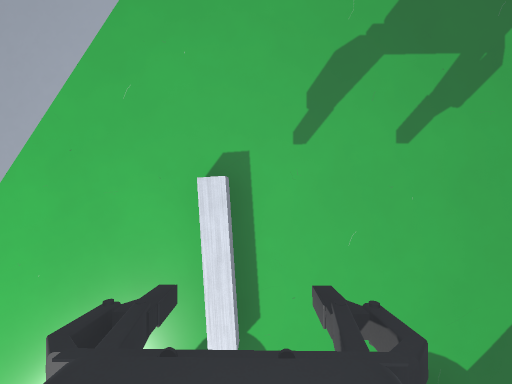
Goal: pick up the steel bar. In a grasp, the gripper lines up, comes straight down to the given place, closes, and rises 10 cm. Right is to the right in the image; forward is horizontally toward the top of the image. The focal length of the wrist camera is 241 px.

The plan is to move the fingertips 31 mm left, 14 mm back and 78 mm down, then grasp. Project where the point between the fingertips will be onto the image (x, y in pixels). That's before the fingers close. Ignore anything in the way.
[216, 274]

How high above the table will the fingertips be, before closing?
17 mm

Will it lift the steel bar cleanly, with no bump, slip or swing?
Yes
